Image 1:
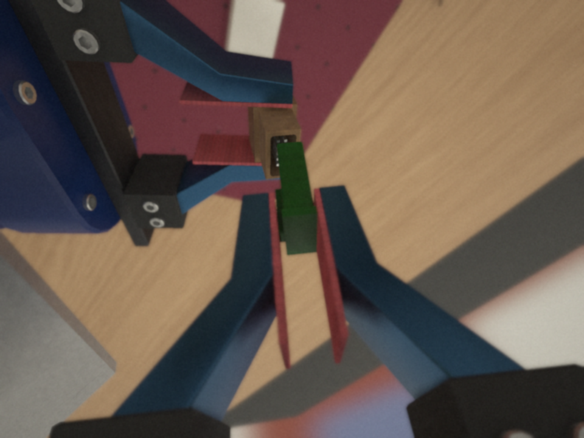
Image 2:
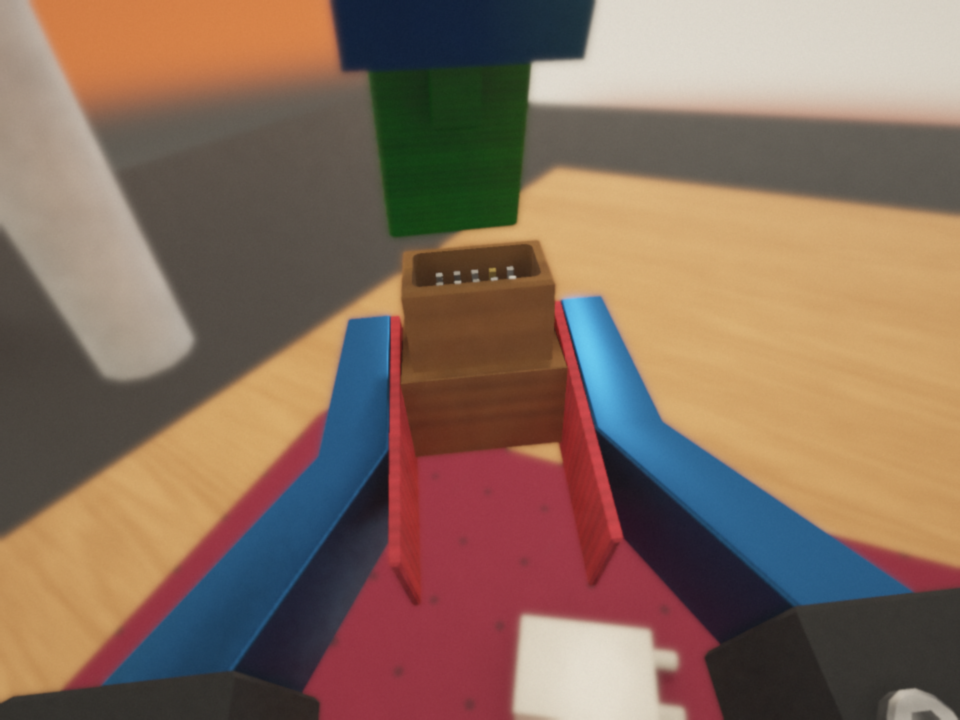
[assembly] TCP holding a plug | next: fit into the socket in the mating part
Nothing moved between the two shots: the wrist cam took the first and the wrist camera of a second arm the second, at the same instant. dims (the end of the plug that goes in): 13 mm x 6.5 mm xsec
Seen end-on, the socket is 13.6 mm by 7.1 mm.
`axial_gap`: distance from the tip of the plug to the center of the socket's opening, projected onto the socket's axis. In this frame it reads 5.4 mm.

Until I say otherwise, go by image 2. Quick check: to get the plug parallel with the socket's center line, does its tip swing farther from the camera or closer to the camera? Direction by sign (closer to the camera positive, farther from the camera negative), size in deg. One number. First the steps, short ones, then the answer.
Tip at (450, 215)
10 mm back along its center line: (448, 117)
If it were straight, that would be at (440, 111)
The difference has a component of 4.5 px closer to the camera
At about 3.24 px/mm, that's 4.5 / 3.24 = 1.4 mm
Its back end leans asin(1.4 / 10) = 8° that way, so its tip points farther from the camera
Final answer: 8

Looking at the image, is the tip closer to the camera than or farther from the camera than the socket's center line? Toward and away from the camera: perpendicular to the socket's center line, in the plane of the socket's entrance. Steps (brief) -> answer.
Image 2: tip at (450, 215), socket at (474, 264)
Image 1: tip at (290, 161), socket at (282, 156)
Let g be the gap along the axis, d the offset away from image 2's camera, and s the offset to the right in image 2
s ≈ -2.2 mm
In image 2 it looks 5.1 mm out along the axis: 0.86 g + 0.5 d + 0.01 s = 5.1
In image 1 it looks 1.5 mm across the axis (right is positive): 0.94 d - 0.34 s = 1.5
Solving: g = 5.5 mm, d = 0.8 mm
Final answer: farther

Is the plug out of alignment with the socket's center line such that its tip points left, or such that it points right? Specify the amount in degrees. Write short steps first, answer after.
Tip at (450, 215)
10 mm back along its center line: (448, 117)
If it were straight, that would be at (440, 111)
The difference has a component of 7.3 px right
At about 11.2 px/mm, that's 7.3 / 11.2 = 0.7 mm
Its back end leans asin(0.7 / 10) = 4° that way, so its tip points left
Final answer: left, 4°

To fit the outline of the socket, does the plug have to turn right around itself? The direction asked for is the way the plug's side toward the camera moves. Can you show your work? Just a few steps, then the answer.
Across its tip, its midline runs from (386, 221) to (511, 209)
Matched to the socket, that would run from (386, 217) to (512, 213)
So it's rolled about 7° right
Final answer: no

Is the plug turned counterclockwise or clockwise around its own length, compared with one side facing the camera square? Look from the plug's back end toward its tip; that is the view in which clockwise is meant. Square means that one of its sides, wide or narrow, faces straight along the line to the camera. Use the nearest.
counterclockwise

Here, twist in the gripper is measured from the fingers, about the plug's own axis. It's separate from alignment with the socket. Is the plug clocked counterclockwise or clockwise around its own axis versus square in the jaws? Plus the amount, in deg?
0°

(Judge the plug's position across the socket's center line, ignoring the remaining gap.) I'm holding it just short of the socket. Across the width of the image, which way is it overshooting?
To the left.

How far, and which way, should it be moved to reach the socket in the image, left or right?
2.2 mm right

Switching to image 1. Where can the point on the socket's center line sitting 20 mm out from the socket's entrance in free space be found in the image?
(301, 207)

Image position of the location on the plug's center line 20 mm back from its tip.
(298, 221)

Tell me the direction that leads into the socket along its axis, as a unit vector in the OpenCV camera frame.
[-0.23, -0.73, 0.64]

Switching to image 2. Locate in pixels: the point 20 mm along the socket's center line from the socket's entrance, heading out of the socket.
(460, 53)

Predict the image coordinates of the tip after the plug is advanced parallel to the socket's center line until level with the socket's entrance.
(454, 262)

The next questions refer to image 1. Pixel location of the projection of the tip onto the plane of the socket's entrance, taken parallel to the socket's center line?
(286, 149)

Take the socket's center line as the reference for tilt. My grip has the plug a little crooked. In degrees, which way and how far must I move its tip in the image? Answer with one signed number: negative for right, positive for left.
9°
